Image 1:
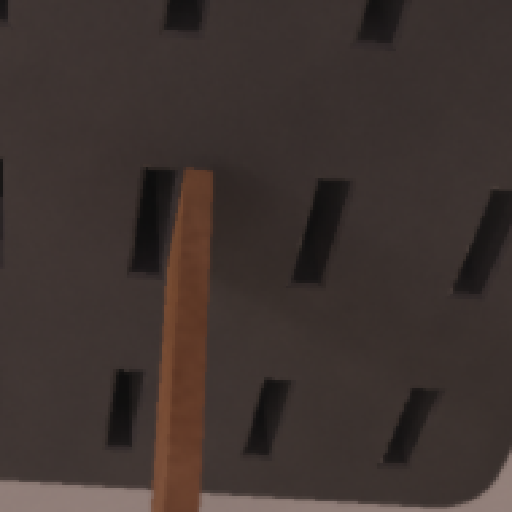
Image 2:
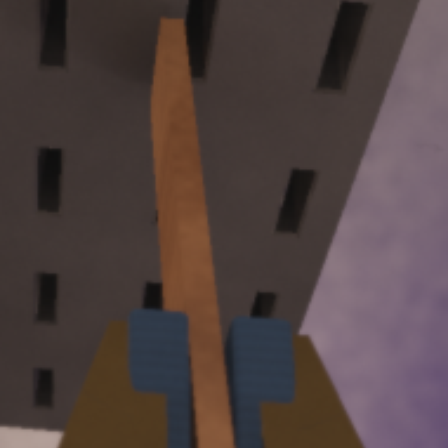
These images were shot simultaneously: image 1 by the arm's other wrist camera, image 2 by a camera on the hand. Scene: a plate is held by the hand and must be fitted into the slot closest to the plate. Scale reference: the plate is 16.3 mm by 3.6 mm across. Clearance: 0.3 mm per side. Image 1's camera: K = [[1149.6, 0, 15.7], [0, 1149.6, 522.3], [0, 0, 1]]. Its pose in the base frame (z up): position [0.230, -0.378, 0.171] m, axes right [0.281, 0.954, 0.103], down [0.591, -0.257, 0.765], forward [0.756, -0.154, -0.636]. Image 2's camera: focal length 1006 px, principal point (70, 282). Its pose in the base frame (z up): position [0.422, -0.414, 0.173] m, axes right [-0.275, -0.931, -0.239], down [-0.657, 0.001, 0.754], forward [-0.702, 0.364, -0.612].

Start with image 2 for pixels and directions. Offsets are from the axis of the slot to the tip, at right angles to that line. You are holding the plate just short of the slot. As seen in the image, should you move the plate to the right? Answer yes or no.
Yes
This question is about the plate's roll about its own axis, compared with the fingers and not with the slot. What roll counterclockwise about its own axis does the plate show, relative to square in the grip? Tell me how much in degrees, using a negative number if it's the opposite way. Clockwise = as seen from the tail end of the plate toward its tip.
0
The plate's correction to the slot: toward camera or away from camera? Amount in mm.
Toward camera, 3 mm.
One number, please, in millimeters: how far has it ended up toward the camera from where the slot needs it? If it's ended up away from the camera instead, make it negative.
-3 mm
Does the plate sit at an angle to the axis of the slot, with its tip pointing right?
no
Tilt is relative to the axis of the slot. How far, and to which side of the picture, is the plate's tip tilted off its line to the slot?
4° to the left
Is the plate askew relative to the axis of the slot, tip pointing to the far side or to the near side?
far side
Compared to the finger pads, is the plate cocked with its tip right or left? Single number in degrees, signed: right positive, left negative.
-3
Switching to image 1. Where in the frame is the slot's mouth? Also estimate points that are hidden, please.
(153, 225)
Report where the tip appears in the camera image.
(189, 218)
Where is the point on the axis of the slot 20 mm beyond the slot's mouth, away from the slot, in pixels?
(156, 320)
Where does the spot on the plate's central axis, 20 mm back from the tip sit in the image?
(183, 327)
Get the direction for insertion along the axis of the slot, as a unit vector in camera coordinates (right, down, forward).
[0.05, -0.76, 0.64]
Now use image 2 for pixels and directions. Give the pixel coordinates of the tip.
(166, 63)
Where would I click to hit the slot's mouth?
(196, 37)
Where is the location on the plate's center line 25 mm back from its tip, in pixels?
(175, 162)
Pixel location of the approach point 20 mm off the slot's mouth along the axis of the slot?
(195, 123)
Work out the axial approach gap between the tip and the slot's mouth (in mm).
3
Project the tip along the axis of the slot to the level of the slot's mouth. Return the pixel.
(166, 52)
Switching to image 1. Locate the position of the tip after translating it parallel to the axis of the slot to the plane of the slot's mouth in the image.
(188, 207)
